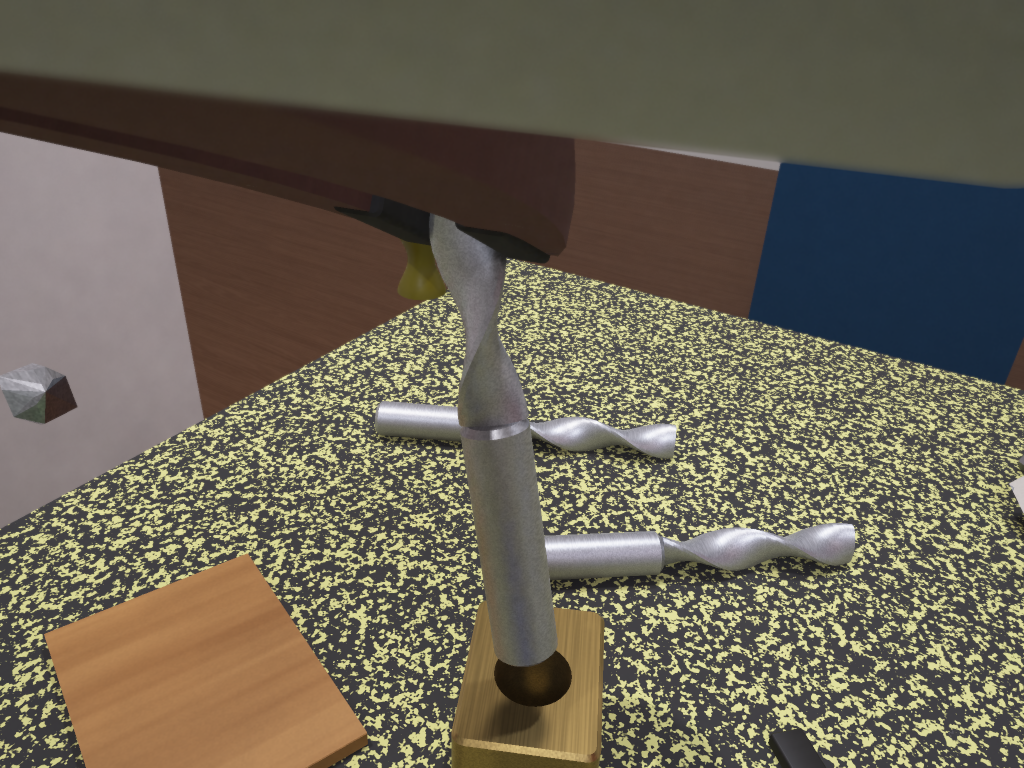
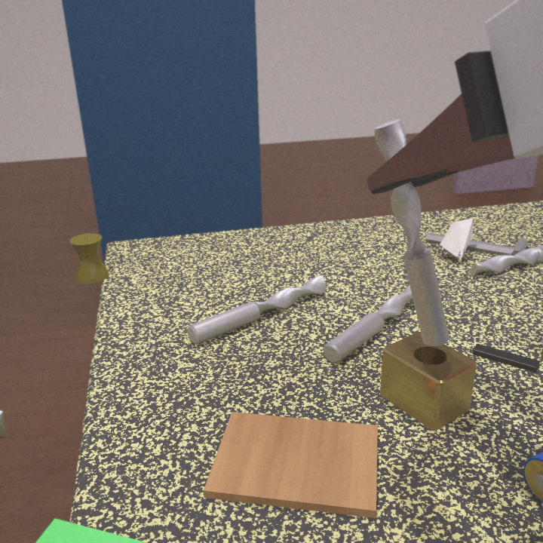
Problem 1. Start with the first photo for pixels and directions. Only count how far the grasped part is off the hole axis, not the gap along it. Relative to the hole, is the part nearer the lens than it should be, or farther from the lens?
Nearer

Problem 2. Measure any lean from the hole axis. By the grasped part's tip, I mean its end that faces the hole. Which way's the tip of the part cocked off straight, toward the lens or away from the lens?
Toward

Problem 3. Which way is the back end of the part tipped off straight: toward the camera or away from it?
The back end is tipped away from the camera.

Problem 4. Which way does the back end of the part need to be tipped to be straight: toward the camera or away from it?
The back end needs to be tipped toward the camera.

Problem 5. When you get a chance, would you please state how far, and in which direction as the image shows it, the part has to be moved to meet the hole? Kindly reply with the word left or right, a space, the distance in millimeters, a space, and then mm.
right 1.7 mm

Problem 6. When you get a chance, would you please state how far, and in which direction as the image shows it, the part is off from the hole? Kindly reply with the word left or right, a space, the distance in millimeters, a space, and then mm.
left 1.7 mm

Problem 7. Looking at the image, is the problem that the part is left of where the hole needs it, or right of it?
It's left of it.

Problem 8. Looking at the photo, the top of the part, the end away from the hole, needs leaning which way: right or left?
right
